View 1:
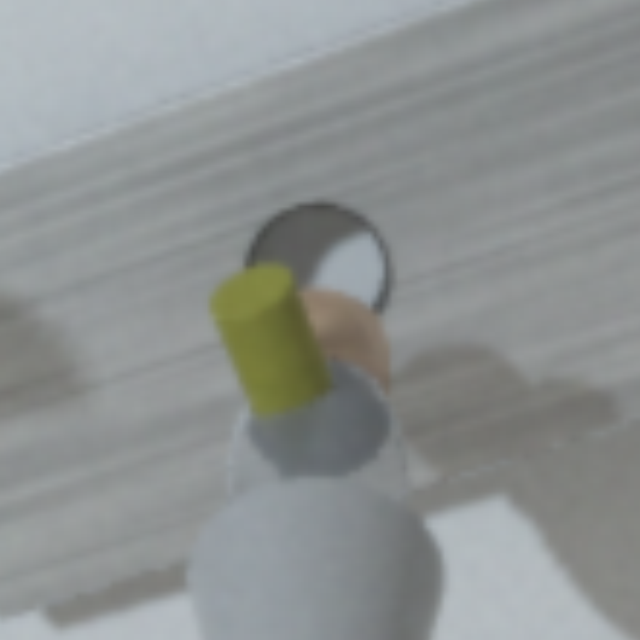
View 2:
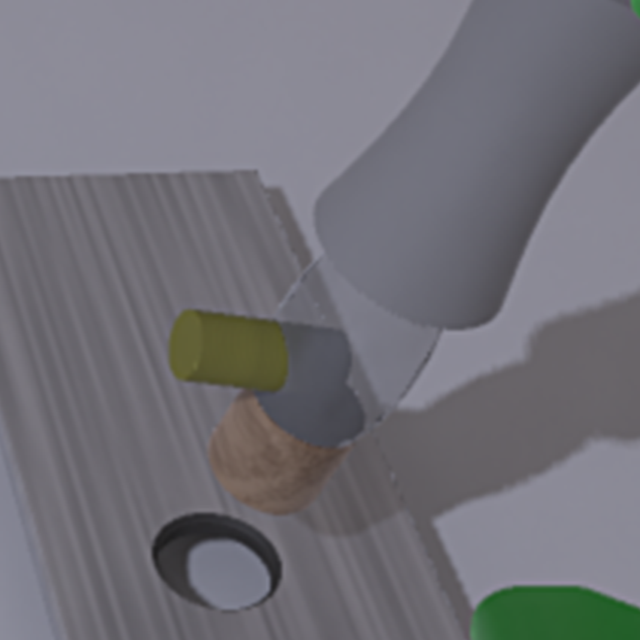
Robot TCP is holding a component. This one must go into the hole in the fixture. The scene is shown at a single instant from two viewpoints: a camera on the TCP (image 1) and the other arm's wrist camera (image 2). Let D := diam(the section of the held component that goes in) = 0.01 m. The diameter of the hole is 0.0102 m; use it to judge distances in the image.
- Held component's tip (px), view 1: (319, 347)
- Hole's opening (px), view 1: (318, 278)
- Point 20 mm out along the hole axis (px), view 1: (318, 370)
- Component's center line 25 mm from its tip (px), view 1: (316, 573)
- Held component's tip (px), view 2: (260, 470)
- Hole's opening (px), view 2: (217, 560)
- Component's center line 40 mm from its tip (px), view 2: (505, 112)
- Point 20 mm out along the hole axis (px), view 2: (265, 391)
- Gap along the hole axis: 11 mm
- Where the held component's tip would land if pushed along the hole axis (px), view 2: (233, 563)
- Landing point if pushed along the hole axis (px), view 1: (318, 297)
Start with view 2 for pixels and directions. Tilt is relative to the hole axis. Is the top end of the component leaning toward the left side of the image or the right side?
Right side
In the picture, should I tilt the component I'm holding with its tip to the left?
No
